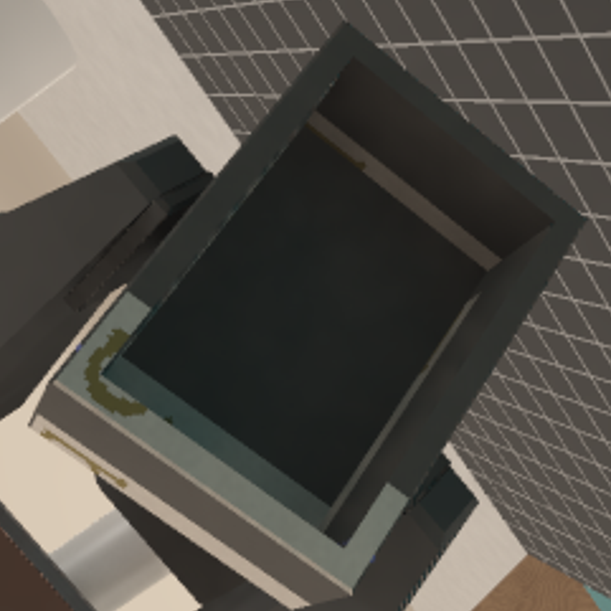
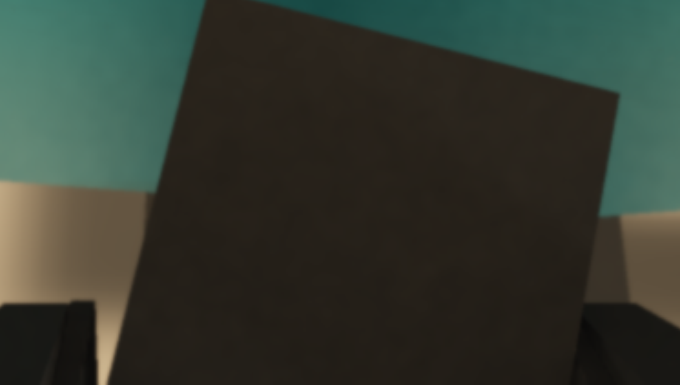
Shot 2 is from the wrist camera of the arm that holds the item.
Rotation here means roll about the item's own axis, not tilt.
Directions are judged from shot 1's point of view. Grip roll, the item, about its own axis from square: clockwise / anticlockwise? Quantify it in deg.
14.4° anticlockwise
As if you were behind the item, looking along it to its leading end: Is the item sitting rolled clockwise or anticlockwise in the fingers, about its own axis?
Clockwise
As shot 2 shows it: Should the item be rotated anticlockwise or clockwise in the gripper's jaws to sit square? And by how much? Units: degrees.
14.4° anticlockwise
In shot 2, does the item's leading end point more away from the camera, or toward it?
Away
